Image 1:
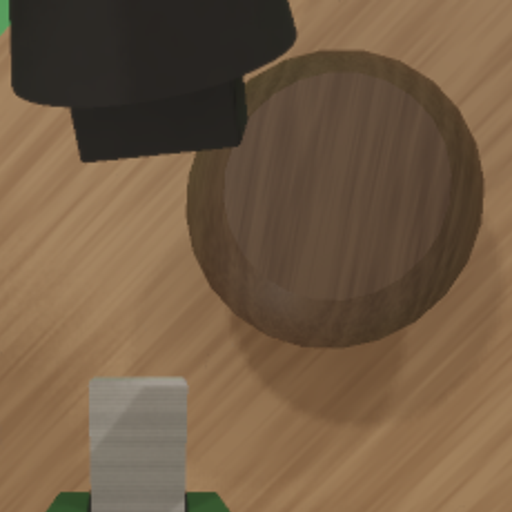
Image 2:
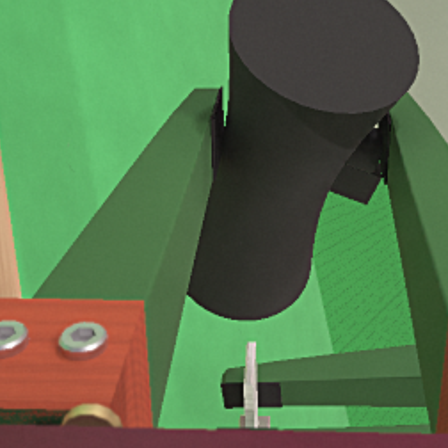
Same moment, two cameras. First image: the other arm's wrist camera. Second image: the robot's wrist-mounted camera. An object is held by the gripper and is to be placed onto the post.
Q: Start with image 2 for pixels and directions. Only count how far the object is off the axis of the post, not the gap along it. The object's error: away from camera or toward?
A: Away from the camera.

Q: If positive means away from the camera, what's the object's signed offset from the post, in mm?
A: +4 mm

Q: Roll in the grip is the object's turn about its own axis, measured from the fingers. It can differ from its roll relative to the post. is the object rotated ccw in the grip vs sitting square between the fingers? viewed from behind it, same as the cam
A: no

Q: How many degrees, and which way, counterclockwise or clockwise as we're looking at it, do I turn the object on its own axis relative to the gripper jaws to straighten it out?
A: 13.3 degrees counterclockwise

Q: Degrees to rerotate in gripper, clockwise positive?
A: -13.3°

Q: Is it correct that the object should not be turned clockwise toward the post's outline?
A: Yes

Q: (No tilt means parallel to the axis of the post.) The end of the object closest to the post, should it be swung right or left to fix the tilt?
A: It should be swung right.

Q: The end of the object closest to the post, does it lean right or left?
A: It leans left.

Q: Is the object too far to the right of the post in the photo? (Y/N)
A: N

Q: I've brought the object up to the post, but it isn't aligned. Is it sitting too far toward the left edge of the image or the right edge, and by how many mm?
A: The left edge, 3 mm

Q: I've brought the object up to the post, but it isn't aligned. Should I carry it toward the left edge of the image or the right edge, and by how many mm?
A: The right edge, 3 mm

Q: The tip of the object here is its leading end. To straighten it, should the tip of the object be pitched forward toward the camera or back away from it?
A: The tip should be pitched forward toward the camera.

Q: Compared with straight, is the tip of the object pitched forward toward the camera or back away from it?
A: The tip is pitched back away from the camera.
